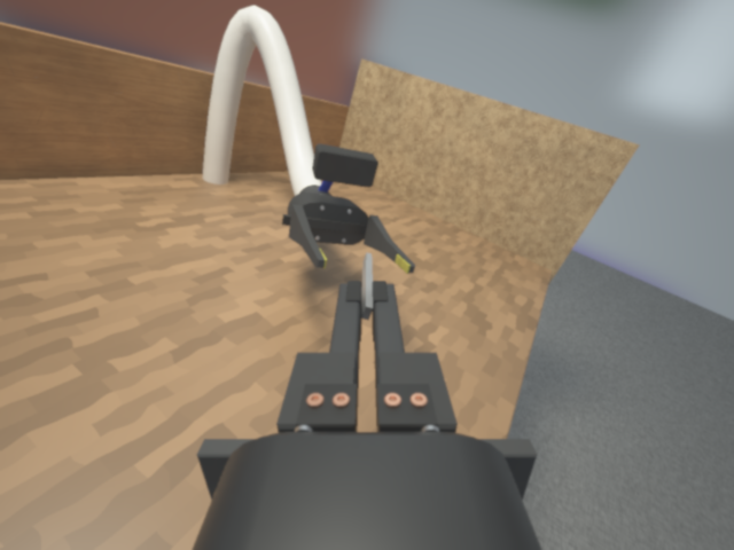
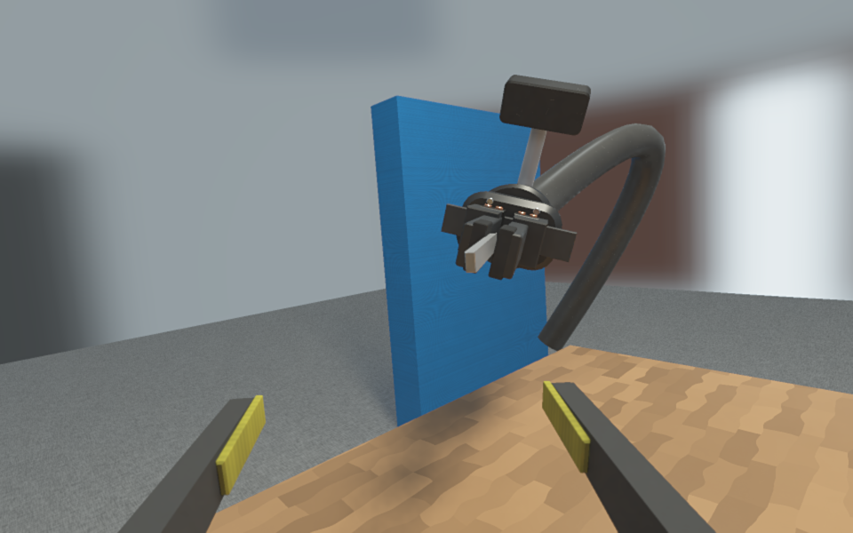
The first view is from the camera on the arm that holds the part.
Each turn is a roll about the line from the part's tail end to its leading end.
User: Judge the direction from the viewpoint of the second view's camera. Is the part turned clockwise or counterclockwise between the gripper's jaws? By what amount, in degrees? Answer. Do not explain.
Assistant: counterclockwise, 17°
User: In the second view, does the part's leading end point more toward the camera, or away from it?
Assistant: toward
